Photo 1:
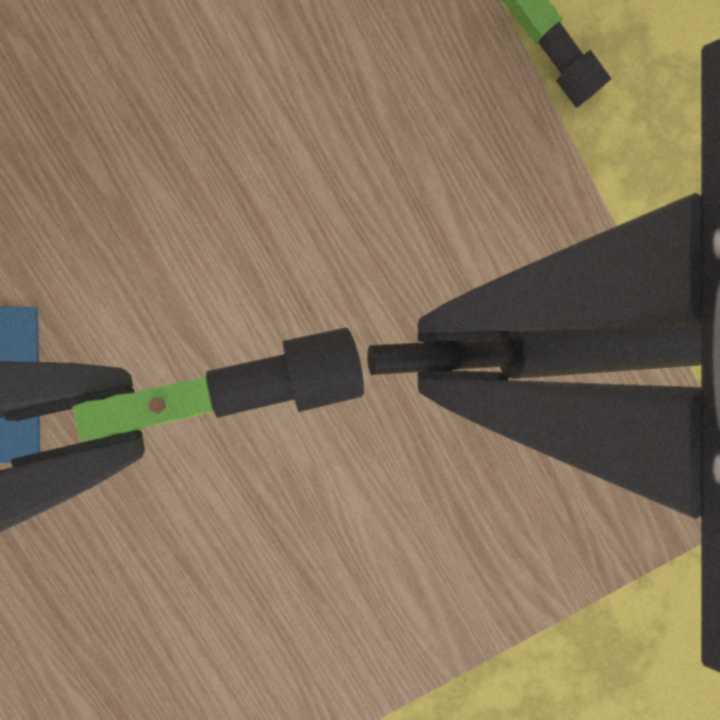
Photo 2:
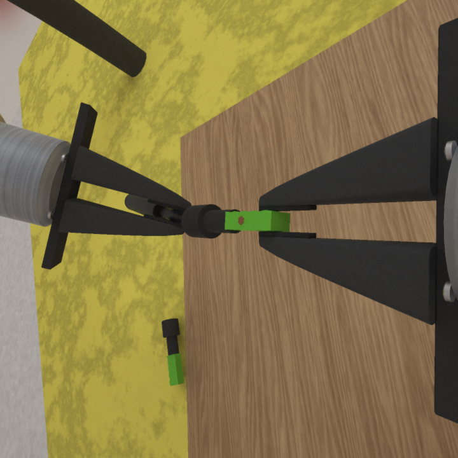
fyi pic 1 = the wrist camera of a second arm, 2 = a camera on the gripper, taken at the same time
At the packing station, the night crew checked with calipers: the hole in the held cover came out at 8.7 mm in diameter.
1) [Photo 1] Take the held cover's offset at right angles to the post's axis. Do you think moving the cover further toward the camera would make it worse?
No
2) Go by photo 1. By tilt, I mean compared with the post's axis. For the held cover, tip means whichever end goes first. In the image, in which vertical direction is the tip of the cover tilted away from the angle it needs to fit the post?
Up
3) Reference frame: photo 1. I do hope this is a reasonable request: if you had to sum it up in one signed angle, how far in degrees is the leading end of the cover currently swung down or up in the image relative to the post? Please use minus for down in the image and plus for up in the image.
+9°
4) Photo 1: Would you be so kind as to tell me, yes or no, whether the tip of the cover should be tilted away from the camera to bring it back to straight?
Yes
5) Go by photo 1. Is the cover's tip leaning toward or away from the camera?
It's leaning toward the camera.
